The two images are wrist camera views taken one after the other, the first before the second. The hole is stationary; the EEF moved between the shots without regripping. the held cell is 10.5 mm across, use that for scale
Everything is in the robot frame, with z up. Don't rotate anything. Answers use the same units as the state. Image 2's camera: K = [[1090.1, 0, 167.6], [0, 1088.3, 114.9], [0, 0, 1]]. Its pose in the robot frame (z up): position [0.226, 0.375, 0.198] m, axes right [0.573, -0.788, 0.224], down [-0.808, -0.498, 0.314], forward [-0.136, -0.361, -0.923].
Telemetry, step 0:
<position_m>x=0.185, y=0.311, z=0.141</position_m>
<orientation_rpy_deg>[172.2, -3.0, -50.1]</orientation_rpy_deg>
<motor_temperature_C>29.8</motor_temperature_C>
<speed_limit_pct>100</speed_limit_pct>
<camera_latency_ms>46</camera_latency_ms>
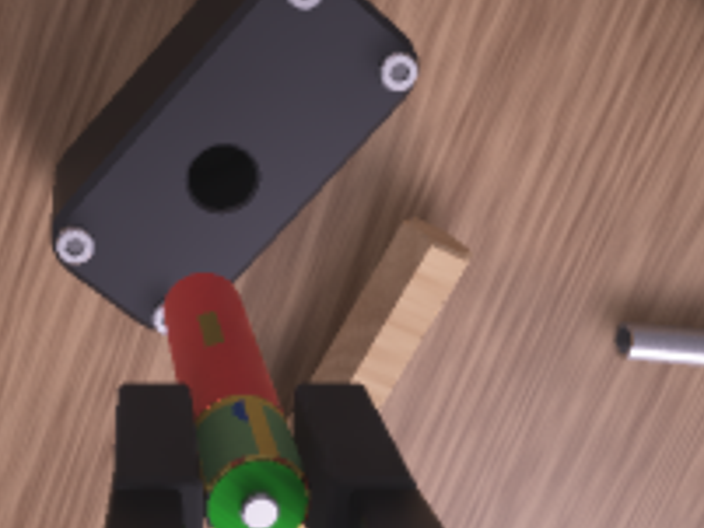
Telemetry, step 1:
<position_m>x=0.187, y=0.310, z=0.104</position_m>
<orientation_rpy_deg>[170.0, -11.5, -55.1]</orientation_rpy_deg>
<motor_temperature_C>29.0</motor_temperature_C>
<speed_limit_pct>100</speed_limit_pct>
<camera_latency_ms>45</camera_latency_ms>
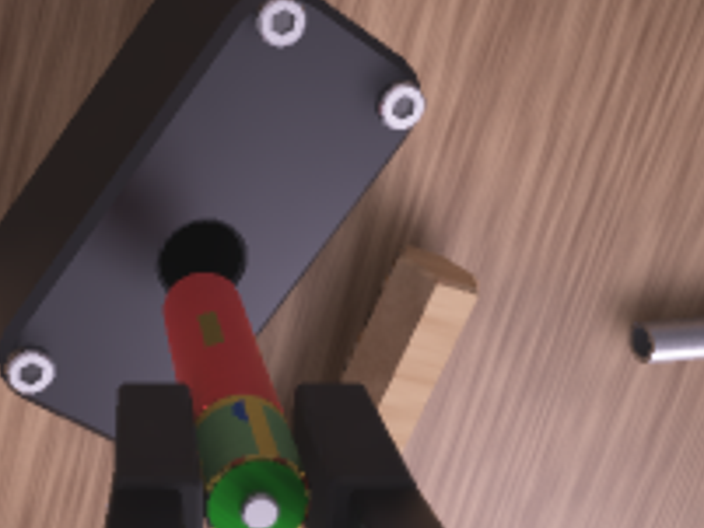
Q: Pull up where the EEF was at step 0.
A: x=0.185, y=0.311, z=0.141
